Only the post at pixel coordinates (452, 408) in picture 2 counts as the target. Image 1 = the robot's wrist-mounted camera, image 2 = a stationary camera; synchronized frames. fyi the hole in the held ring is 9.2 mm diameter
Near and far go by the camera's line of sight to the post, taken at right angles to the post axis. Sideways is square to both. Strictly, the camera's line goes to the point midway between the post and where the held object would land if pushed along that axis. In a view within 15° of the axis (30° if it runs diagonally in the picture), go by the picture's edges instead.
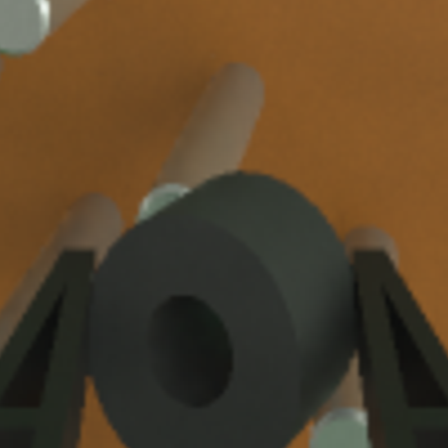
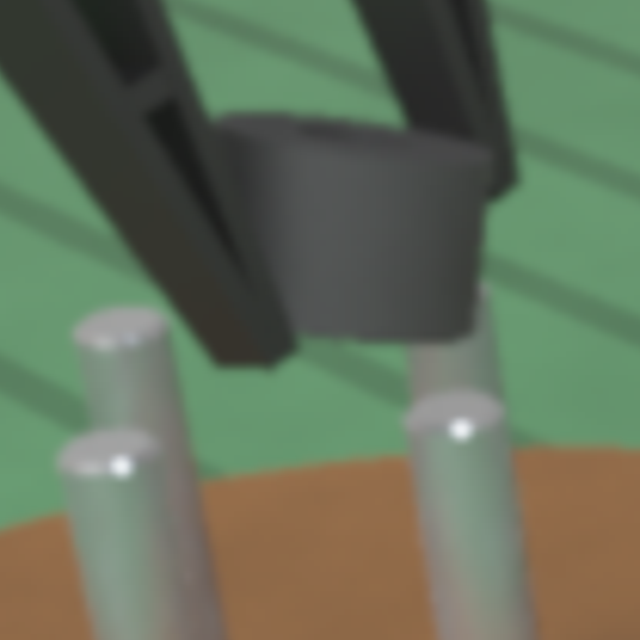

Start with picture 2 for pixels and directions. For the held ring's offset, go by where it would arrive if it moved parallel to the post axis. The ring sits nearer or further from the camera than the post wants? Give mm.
Nearer, 7.5 mm.

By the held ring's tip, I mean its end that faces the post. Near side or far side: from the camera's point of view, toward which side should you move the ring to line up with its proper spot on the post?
Far side

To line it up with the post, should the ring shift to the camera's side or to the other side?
the other side

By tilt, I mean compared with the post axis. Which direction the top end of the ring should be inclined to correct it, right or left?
It should be inclined to the left.

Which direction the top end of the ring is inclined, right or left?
It is inclined to the right.

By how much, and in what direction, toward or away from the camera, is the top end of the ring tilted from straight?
11° away from the camera

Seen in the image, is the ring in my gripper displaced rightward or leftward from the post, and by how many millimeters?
Leftward, 8.4 mm

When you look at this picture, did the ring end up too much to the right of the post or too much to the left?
left

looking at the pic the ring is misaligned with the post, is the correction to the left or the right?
to the right
